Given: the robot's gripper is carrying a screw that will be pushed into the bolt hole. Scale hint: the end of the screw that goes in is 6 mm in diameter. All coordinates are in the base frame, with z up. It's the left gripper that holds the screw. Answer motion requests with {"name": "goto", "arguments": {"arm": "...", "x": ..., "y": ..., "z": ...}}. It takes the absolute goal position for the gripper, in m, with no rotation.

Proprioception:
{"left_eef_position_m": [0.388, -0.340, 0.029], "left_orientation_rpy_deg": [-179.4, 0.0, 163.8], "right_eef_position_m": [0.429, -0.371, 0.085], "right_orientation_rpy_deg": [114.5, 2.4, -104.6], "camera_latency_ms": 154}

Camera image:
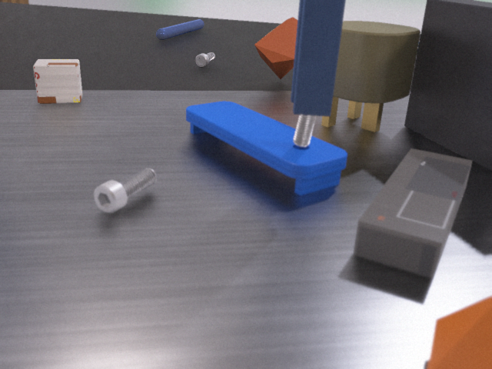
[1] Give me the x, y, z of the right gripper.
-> [0.429, -0.371, 0.085]
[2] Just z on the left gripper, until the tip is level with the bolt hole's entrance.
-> {"name": "goto", "arguments": {"arm": "left", "x": 0.388, "y": -0.340, "z": 0.027}}
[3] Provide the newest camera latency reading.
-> 154 ms
